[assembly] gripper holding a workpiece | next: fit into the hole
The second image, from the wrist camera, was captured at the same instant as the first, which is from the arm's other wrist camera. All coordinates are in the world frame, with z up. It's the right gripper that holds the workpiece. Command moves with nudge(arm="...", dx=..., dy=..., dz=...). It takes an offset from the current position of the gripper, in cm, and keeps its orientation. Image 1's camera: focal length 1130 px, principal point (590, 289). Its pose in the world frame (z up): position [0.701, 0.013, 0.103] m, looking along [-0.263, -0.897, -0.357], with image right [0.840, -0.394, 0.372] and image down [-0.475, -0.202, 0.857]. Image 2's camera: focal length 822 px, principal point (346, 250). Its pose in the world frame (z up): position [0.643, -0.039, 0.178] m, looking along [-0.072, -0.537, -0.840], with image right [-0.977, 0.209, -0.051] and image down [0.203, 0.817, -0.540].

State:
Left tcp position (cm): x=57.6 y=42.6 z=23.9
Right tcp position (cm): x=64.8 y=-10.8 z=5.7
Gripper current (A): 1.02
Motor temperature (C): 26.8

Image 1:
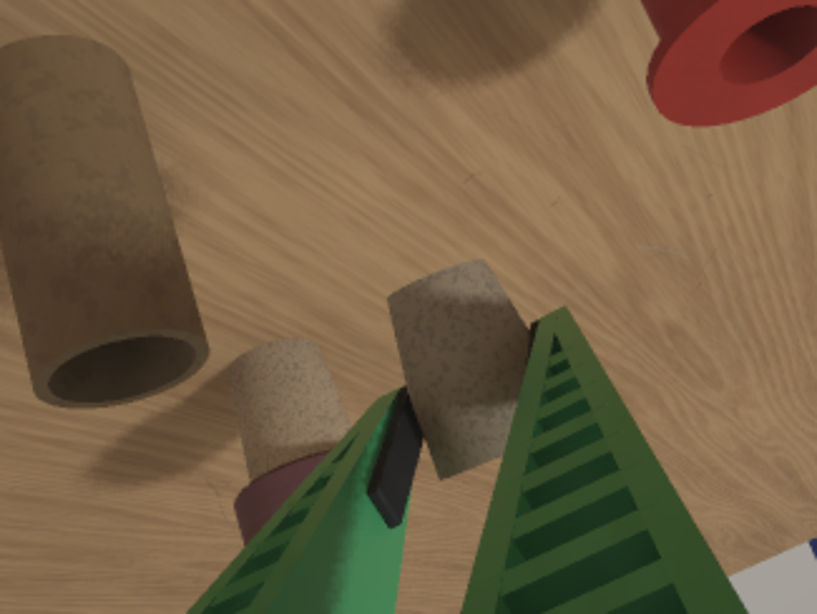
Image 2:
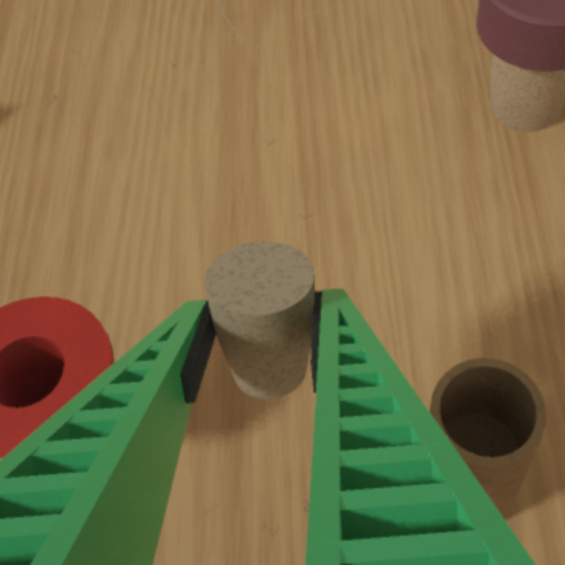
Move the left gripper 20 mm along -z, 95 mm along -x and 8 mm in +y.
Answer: nudge(arm="left", dx=-9.5, dy=0.8, dz=-2.0)
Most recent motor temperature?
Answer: 26.8 C
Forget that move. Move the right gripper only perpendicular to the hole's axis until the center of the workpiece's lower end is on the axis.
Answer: nudge(arm="right", dx=-3.5, dy=1.4, dz=0.0)
